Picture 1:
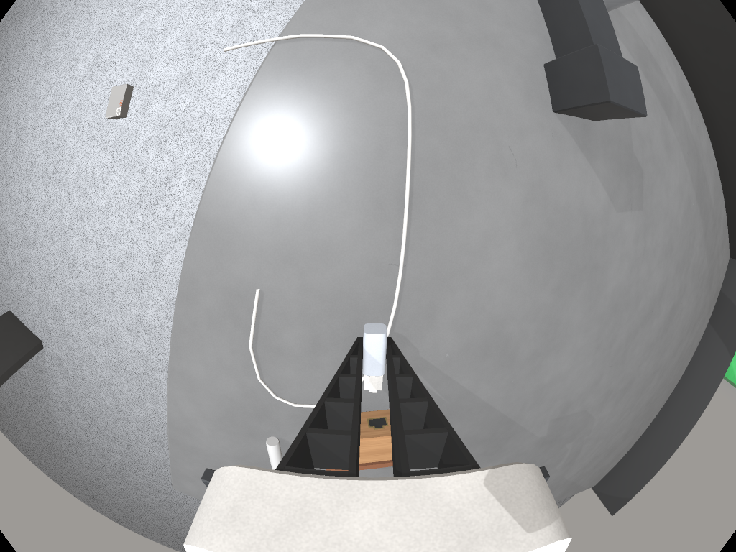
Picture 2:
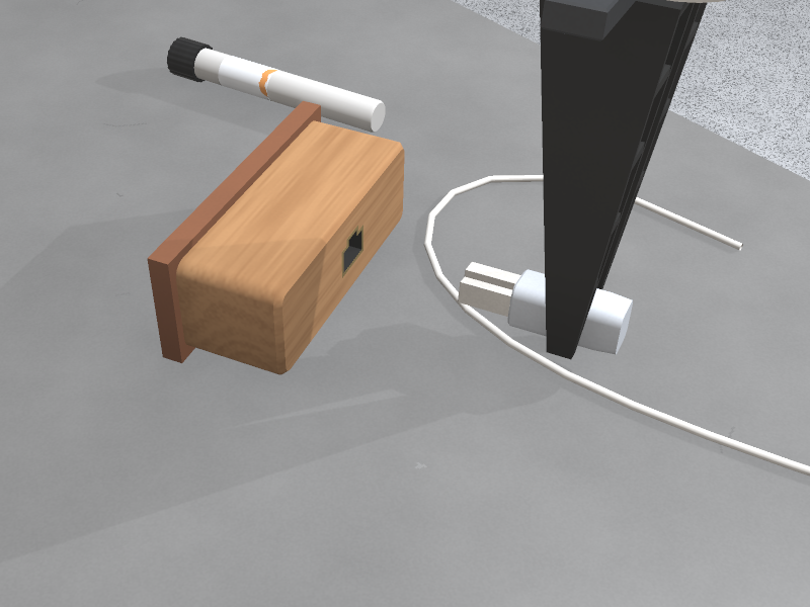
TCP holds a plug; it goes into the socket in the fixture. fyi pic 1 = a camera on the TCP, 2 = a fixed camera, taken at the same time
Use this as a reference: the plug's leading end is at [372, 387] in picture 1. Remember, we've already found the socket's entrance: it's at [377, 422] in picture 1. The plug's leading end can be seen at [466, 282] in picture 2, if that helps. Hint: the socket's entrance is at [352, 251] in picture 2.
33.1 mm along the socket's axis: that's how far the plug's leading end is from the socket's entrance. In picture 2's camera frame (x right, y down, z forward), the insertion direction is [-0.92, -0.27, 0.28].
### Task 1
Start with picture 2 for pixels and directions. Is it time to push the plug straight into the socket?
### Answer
Not yet. Roll the plug 8 degrees anticlockwise, as seen from its back end. Move the plug 4.3 mm nearer to the camera. Then slide it straight in.
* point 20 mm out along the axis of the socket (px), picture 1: [378, 403]
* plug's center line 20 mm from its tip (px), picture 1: [373, 363]
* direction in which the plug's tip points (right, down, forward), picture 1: [-0.02, 0.94, 0.33]
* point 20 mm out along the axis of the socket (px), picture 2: [418, 269]
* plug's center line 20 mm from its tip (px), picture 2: [534, 301]
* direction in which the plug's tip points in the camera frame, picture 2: [-0.91, -0.27, 0.30]
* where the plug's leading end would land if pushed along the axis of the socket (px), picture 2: [357, 251]
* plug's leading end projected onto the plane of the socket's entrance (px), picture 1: [372, 420]
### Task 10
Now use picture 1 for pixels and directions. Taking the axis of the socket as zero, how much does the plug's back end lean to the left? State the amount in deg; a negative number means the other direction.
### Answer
-1
